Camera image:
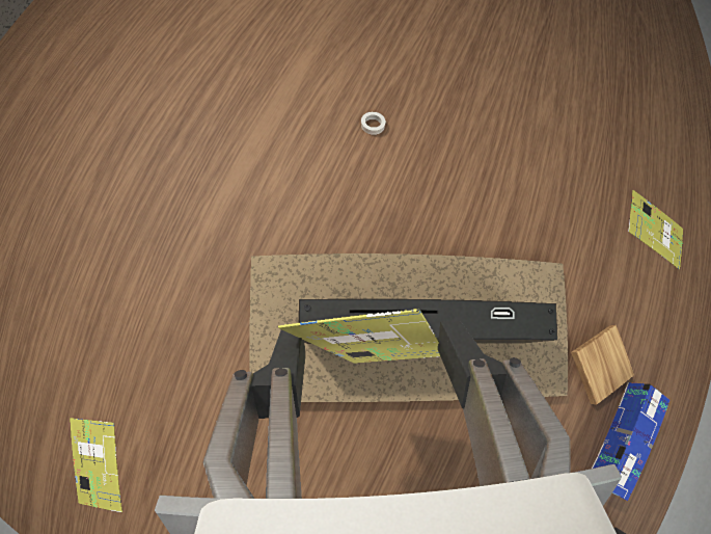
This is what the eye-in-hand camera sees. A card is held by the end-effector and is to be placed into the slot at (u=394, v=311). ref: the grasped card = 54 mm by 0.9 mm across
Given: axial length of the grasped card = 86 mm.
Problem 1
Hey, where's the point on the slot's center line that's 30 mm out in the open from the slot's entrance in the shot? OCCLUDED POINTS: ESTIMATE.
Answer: (401,304)
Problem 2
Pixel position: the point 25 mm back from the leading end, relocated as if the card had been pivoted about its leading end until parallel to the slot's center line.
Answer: (406,358)
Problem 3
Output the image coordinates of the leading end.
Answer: (399,358)
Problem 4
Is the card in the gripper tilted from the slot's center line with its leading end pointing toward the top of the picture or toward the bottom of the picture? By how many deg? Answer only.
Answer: 9° down
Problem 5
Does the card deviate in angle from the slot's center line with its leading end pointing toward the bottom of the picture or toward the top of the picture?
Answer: Down
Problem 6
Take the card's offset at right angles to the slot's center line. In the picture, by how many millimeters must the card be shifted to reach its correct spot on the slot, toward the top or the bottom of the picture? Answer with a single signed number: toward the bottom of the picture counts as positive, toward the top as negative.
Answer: -29.0 mm
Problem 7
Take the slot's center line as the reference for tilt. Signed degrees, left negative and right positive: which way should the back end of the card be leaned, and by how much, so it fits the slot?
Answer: +21°
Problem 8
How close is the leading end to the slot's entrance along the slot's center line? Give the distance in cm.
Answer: Unclear from nearly end-on: about 0.80 to 3.30 cm. A look from the side would help.
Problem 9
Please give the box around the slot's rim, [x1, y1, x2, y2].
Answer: [350, 310, 436, 313]
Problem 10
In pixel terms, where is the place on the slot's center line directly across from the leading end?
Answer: (398,307)
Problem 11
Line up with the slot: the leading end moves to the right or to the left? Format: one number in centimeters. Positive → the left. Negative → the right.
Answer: 0.01
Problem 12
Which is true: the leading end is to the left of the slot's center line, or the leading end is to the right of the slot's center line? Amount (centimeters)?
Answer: 0.01 cm right
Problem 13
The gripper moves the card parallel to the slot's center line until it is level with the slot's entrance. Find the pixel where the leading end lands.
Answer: (394,358)
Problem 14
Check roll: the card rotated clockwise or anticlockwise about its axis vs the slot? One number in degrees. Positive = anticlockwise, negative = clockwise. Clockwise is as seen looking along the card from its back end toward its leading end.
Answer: 2
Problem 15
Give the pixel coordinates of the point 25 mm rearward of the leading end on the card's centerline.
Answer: (387,350)
